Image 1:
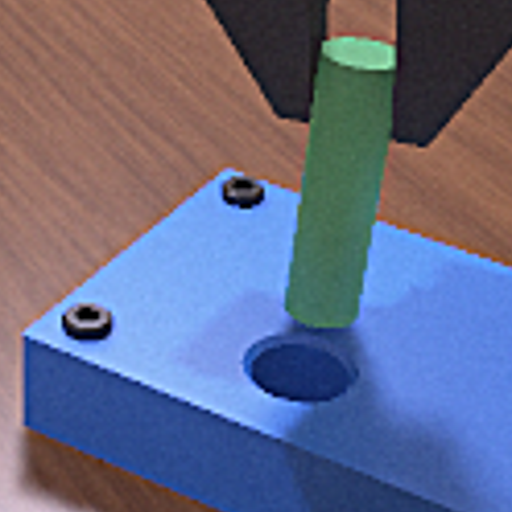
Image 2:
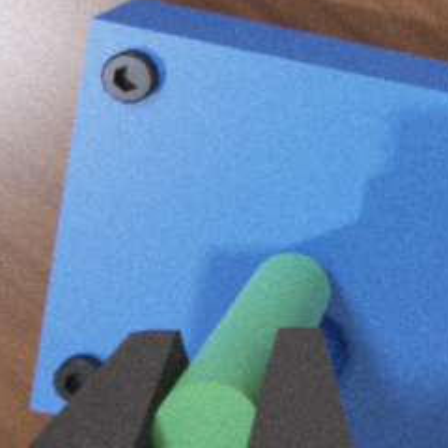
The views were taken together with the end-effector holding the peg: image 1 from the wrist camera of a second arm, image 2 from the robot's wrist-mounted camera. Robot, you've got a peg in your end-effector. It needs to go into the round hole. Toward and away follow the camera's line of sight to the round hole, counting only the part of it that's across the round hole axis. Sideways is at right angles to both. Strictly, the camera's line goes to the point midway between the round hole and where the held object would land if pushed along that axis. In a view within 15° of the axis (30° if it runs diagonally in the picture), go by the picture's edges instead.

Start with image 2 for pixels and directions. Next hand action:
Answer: Swing the peg's tail end 4° to the far side, pivoting on its tip. Move the peg 4.1 mm right and 8.5 mm to the far side. Then push it straight in.
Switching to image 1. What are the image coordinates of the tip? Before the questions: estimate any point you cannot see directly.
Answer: (321, 308)
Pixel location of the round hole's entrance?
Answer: (300, 366)
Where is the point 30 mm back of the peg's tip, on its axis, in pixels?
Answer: (358, 77)
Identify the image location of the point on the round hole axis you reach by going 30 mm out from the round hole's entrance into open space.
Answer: (330, 141)
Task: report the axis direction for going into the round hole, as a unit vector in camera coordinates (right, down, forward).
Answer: [-0.10, 0.79, 0.60]
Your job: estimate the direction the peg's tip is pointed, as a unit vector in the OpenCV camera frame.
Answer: [-0.13, 0.83, 0.54]
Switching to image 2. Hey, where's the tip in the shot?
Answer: (290, 291)
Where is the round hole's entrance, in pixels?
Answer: (298, 356)
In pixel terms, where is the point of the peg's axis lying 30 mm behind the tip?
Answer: (217, 416)
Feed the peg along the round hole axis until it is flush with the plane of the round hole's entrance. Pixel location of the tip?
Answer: (294, 282)
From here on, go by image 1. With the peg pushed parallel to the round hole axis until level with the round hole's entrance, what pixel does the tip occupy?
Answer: (319, 323)
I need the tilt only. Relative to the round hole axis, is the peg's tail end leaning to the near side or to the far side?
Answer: far side
